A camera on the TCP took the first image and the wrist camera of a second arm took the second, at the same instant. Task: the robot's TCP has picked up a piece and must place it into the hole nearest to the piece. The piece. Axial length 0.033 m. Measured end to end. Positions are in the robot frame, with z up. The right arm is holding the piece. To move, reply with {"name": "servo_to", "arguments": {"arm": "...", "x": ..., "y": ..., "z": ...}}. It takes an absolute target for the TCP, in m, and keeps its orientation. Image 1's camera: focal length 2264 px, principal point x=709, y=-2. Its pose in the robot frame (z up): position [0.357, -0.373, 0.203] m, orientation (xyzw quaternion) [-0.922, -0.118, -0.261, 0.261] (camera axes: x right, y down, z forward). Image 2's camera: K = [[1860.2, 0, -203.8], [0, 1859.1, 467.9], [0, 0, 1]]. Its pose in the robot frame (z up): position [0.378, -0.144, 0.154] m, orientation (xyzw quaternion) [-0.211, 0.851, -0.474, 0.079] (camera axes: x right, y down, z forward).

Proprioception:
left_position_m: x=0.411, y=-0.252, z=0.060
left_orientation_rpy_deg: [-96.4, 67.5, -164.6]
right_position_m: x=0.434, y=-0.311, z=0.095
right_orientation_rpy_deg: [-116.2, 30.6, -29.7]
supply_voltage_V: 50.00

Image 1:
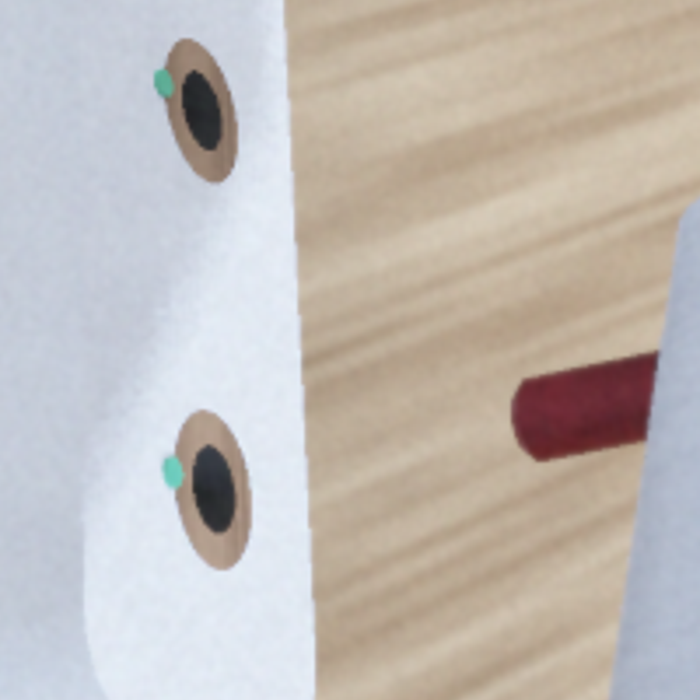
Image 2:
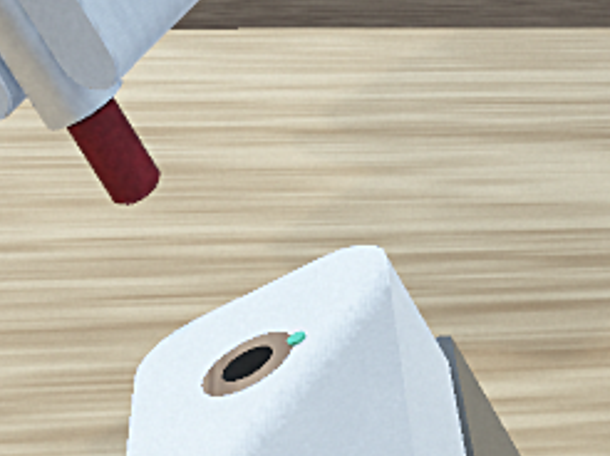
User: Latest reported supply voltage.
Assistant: 50.00 V

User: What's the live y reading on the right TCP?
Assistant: -0.311

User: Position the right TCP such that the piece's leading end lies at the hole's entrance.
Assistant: {"name": "servo_to", "arguments": {"arm": "right", "x": 0.420, "y": -0.314, "z": 0.078}}

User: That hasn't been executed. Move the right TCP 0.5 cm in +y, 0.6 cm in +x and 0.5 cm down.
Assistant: {"name": "servo_to", "arguments": {"arm": "right", "x": 0.440, "y": -0.306, "z": 0.090}}
